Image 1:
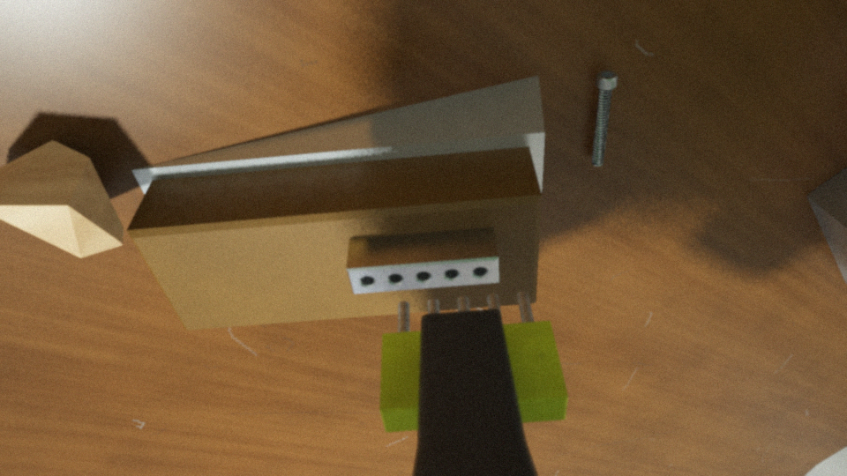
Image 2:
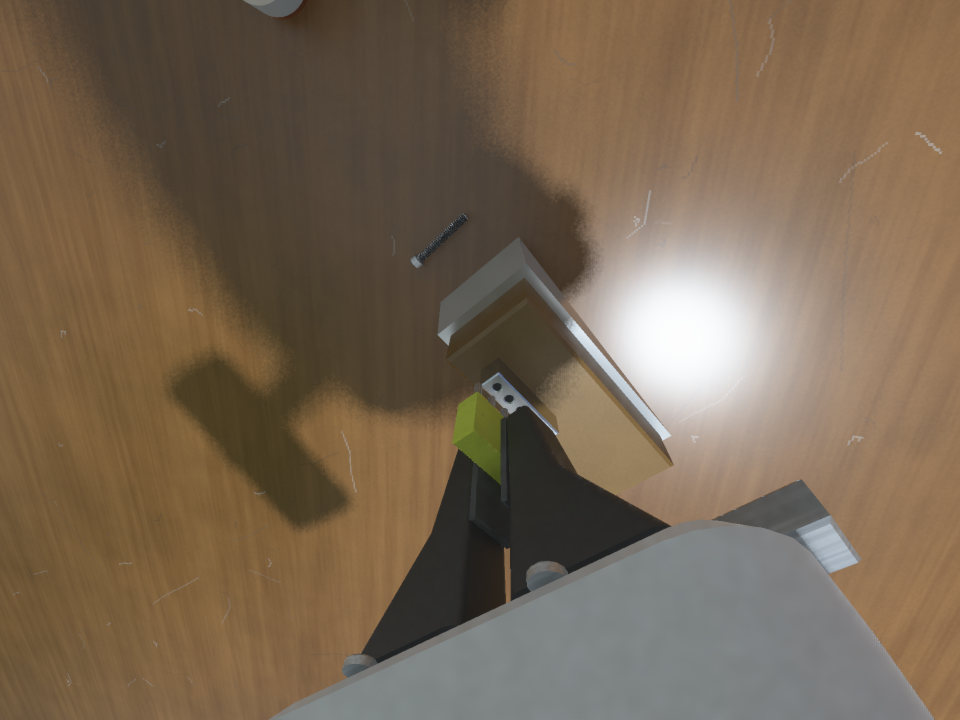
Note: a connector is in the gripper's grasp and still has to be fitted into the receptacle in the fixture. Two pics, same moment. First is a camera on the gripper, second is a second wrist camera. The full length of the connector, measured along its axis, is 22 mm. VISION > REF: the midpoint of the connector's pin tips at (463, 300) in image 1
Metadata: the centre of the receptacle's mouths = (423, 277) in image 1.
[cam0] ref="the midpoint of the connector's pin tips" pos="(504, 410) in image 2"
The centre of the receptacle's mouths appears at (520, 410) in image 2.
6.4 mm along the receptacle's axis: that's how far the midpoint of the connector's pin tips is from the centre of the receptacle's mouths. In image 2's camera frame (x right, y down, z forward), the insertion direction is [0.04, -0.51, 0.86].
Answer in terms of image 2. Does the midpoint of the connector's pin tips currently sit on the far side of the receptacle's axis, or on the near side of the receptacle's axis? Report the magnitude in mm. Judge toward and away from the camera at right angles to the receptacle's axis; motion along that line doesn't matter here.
Near side, 5.0 mm
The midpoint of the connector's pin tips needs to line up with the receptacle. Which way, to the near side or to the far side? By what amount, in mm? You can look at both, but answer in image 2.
Far side, 5.0 mm
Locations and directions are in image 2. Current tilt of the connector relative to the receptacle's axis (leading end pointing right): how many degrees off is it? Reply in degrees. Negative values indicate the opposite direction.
+1
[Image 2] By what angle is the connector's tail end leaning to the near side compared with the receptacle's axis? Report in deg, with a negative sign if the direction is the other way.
-1
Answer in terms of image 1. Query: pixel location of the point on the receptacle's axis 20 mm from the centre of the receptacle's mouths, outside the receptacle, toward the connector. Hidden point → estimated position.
(426, 371)
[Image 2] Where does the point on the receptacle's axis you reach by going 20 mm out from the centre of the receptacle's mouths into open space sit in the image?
(524, 461)
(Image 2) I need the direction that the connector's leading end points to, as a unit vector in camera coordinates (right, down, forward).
[0.06, -0.51, 0.86]
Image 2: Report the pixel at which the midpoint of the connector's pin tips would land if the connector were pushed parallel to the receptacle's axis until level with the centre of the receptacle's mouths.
(504, 396)
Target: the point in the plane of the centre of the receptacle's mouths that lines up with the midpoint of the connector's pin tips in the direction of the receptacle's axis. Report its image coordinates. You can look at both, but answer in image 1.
(460, 272)
